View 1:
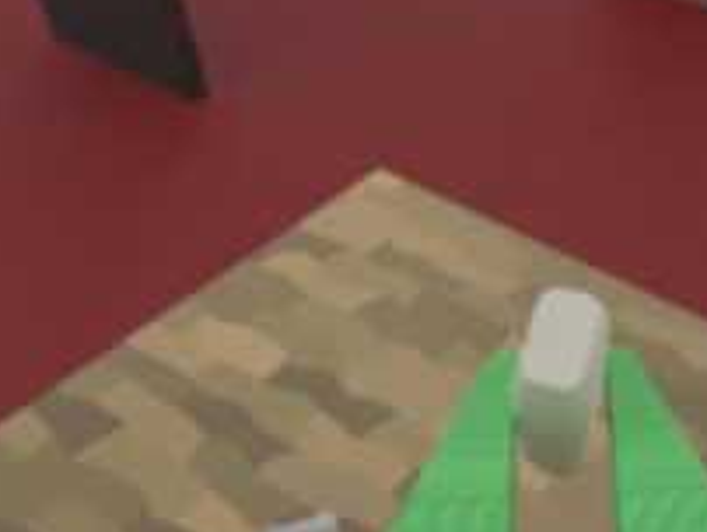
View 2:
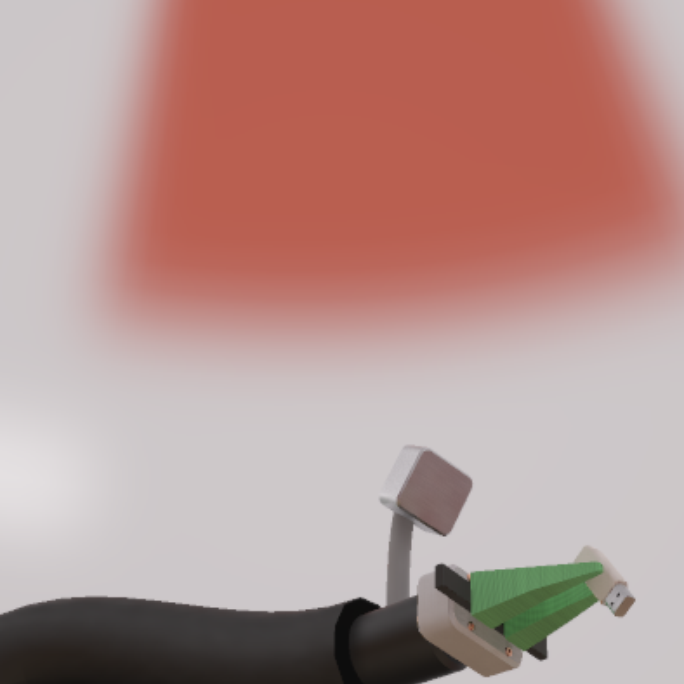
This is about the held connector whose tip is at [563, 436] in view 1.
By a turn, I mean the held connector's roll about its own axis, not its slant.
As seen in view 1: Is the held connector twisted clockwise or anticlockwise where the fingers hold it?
clockwise

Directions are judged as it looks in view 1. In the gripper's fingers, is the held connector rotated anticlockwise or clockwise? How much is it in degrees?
16° clockwise

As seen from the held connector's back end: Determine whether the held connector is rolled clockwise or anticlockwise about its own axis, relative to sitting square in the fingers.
clockwise
